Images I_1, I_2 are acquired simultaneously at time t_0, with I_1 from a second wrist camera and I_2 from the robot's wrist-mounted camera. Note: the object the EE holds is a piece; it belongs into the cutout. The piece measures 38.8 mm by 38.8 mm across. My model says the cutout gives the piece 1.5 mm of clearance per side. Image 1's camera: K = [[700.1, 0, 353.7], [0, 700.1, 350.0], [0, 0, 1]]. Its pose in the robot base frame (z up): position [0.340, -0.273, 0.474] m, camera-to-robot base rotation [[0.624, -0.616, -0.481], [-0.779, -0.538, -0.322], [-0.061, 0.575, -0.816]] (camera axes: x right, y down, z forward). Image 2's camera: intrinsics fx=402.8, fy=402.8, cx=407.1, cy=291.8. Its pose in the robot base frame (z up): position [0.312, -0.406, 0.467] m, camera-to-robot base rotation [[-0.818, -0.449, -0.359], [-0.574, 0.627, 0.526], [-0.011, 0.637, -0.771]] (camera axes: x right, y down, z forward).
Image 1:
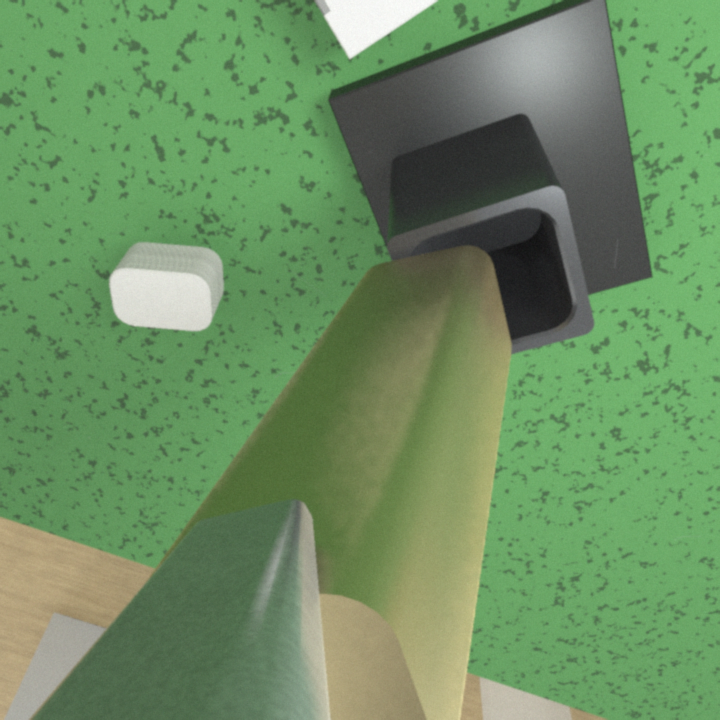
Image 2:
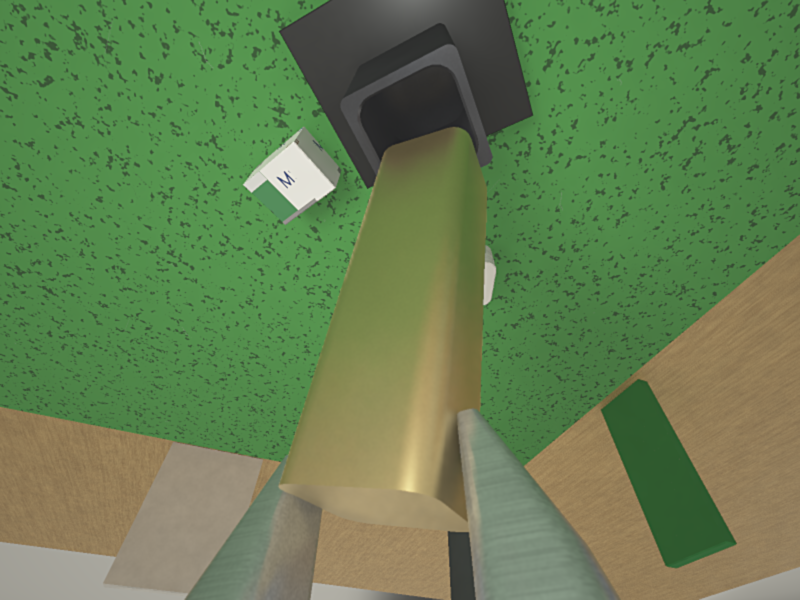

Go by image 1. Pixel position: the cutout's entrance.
(493, 287)

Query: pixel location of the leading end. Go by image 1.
(436, 316)

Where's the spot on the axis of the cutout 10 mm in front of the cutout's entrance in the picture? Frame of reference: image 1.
(497, 305)

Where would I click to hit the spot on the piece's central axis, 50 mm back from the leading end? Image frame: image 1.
(403, 400)

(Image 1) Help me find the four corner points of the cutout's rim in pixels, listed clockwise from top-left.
(403, 248), (548, 202), (578, 324), (446, 359)

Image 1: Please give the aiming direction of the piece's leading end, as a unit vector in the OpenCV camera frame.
[0.25, -0.43, 0.86]

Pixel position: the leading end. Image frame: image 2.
(435, 176)

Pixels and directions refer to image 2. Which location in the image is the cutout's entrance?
(419, 133)

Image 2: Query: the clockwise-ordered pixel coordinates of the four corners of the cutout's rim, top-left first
(352, 107), (447, 58), (481, 156), (396, 193)

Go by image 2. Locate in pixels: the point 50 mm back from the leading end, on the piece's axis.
(422, 258)

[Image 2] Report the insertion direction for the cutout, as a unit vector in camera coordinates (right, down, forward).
[0.01, -0.64, 0.77]

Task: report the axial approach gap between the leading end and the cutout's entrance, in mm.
7.0 mm

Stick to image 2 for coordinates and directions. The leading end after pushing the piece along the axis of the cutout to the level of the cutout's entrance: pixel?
(435, 169)

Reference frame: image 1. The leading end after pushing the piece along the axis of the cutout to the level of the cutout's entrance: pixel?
(435, 304)

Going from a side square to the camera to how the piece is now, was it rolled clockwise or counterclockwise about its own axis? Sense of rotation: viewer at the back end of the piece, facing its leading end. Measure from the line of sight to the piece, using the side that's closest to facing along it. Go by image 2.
counterclockwise

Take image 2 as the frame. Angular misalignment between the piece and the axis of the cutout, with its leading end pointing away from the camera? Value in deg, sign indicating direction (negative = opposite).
-11

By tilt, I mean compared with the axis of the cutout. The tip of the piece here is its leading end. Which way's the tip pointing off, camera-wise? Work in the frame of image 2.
Toward the camera.

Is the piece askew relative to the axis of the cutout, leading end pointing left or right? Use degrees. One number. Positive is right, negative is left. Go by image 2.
9

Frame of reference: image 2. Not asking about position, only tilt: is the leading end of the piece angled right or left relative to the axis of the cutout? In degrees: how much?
right, 9 deg

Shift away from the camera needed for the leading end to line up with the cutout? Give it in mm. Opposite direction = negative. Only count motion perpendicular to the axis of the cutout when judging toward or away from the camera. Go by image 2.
-16.8

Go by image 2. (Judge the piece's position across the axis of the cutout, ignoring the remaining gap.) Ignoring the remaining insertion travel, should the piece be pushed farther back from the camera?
No.

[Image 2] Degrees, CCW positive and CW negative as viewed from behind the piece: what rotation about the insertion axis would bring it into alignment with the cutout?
3°

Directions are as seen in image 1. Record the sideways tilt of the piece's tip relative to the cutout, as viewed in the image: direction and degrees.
Right, 9°
